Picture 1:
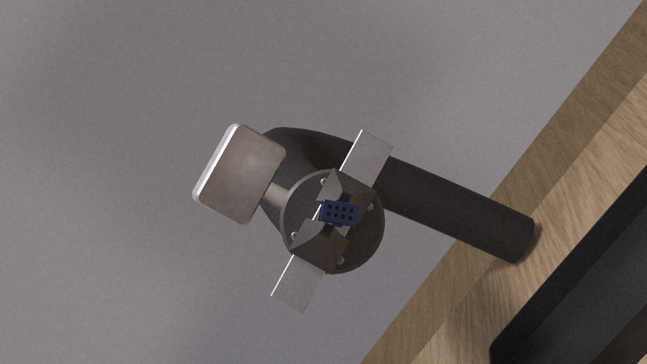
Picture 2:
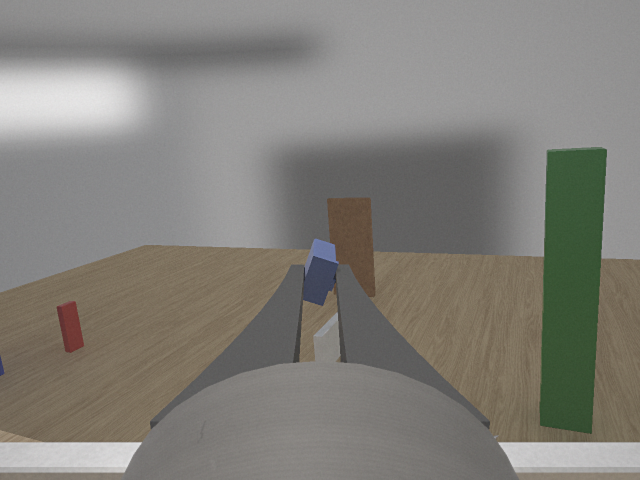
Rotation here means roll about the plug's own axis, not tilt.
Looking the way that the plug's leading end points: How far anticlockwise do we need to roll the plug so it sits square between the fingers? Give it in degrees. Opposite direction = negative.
18.6
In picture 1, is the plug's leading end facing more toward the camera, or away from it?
toward
